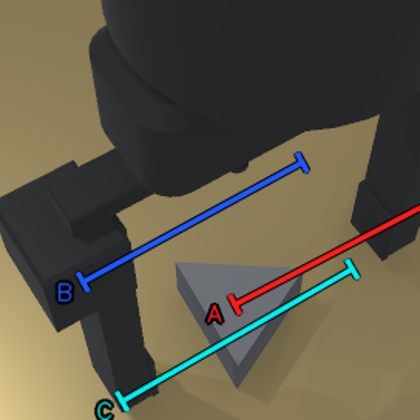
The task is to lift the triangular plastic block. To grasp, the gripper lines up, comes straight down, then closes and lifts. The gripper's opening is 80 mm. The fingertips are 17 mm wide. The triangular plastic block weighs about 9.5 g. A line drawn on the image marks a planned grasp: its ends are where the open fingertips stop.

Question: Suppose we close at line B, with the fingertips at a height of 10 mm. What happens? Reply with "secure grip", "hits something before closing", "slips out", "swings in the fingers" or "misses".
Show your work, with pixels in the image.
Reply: Open fingertips: (83, 282) and (302, 162)
Way in: clear.
Between the pads: nothing. They close 4 mm to the side of it.
Answer: misses
